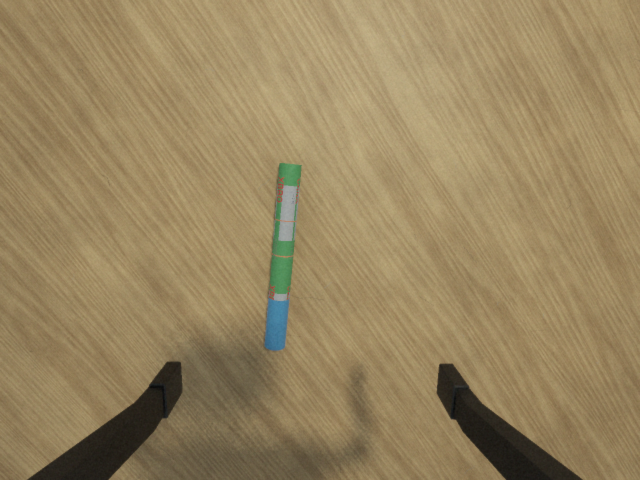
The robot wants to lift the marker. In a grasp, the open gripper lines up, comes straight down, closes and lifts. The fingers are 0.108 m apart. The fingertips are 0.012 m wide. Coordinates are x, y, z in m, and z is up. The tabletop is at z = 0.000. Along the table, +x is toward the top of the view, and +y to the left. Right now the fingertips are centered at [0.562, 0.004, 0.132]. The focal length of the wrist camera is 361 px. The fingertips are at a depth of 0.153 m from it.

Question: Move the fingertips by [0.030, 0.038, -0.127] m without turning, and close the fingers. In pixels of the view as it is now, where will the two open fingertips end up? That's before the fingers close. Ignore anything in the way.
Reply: [188, 245] and [332, 247]

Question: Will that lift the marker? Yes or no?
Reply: Yes
